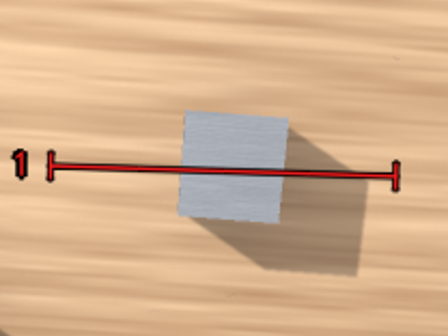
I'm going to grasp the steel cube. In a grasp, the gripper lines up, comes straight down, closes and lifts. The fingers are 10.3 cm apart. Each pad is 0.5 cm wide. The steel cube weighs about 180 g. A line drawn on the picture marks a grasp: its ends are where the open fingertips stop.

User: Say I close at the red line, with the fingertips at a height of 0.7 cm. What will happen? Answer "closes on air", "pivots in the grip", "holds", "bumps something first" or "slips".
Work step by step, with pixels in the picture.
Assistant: Open fingertips: (50, 165) and (395, 176)
Way in: clear.
The fingers overlap it by 2.2 cm from their tips.
Width at the pads: 2.8 cm
Once gripped, the pads press on it head-on.
Weight: about 180 g
Center of mass: (230, 166), 0.2 cm horizontally from the middle of where it's gripped
The pads can hold that.
Answer: holds
